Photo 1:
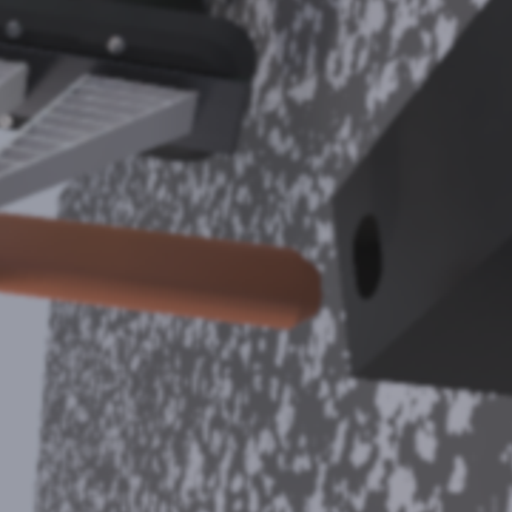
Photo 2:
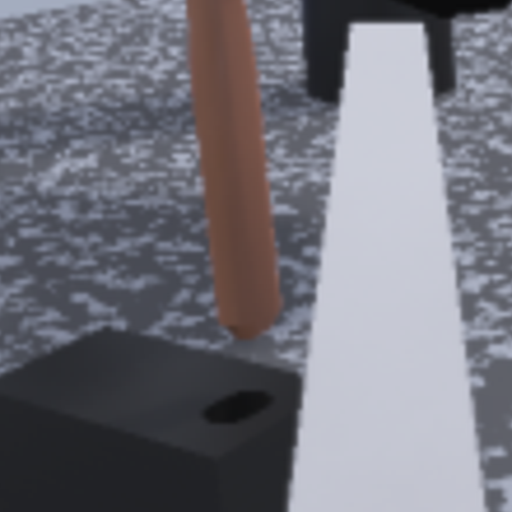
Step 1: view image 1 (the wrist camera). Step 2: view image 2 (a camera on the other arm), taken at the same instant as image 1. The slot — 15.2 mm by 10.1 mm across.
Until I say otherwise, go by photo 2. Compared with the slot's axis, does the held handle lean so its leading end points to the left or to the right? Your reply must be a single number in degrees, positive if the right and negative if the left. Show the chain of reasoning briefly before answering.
Leading end at (251, 332)
50 mm back along its center line: (224, 76)
If it were straight, that would be at (230, 76)
The difference has a component of 6.0 px to the left
At about 5.53 px/mm, that's 6.0 / 5.53 = 1.1 mm
Its rear end leans asin(1.1 / 50) = 1° that way, so its leading end points to the right
=> 1
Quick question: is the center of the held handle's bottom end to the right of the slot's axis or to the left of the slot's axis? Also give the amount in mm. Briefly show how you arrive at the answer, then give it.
Leading end at (251, 332), slot at (238, 406)
Gap along the axis ≈ 10.8 mm
Pushed straight in, it lands at (256, 384)
Its miss has a component of 20.3 px to the right
Scale that way ≈ 5.29 px/mm
Offset = 20.3 / 5.29 = 3.8 mm
=> Right, 3.8 mm
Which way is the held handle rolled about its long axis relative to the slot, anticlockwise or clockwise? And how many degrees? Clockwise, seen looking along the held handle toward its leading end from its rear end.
Clockwise, 1°
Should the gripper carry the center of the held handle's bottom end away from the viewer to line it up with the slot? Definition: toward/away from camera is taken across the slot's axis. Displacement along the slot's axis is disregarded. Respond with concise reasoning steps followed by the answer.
Photo 2: leading end at (251, 332), slot at (238, 406)
Photo 1: leading end at (314, 291), slot at (367, 256)
Let g be the gap along the axis, d the offset away from photo 2's camera, and s the offset to the right in photo 2
s ≈ 3.8 mm
In photo 2 it looks 13.8 mm out along the axis: 0.91 g + 0.41 d = 13.8
In photo 1 it looks 6.8 mm out along the axis: 0.92 g - 0.37 d + 0.11 s = 6.8
Solving: g = 10.8 mm, d = 9.6 mm
=> No
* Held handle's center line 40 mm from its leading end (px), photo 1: (66, 260)
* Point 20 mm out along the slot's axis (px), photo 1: (245, 244)
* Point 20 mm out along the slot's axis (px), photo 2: (229, 306)
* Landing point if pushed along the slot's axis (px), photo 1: (383, 298)
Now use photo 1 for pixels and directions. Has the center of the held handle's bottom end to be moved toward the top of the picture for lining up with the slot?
Yes
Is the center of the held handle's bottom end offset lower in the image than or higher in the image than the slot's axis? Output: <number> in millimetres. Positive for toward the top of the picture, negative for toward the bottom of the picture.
-6.6
